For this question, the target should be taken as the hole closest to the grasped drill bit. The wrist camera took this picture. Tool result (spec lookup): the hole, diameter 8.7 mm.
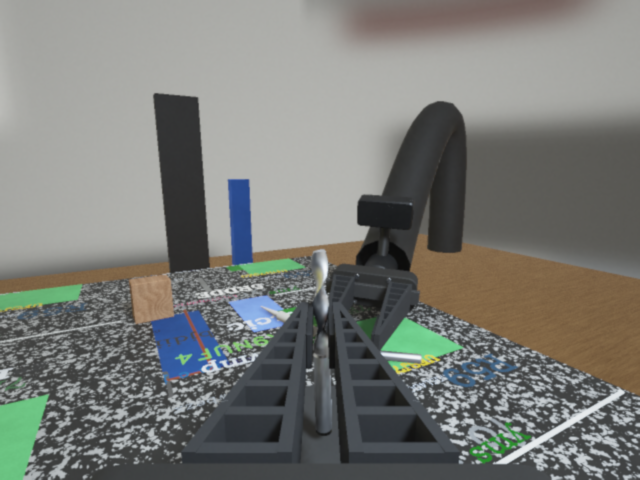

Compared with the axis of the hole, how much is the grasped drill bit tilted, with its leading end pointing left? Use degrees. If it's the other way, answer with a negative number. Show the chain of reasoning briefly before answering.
Leading end at [323, 428]
50 mm back along its center line: [321, 338]
If it were straight, that would be at [323, 340]
The difference has a component of 2.6 px left
At about 2.02 px/mm, that's 2.6 / 2.02 = 1.3 mm
Its top leans asin(1.3 / 50) = 1° that way, so its leading end points right
Final answer: -1
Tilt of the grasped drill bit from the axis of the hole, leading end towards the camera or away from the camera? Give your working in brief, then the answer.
If it were straight, the grasped drill bit would be seen about 51° from end-on
It's seen about 54° from end-on
Its top leans 54 - 51 = 3° away from the camera, so its leading end points towards the camera
Final answer: towards
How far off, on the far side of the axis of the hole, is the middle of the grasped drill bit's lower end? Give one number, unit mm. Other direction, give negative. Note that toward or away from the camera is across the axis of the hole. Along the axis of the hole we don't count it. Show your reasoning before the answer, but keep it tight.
Leading end at [323, 428], hole at [323, 430]
Gap along the axis ≈ 6.8 mm
Pushed straight in, it lands at [323, 440]
Its miss has a component of 9.8 px towards the camera
Scale that way ≈ 1.33 px/mm
Offset = 9.8 / 1.33 = 7.4 mm
Final answer: -7.4
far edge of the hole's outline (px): [323, 425]
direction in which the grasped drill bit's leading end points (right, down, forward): [0.03, 0.98, 0.18]
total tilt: 3°
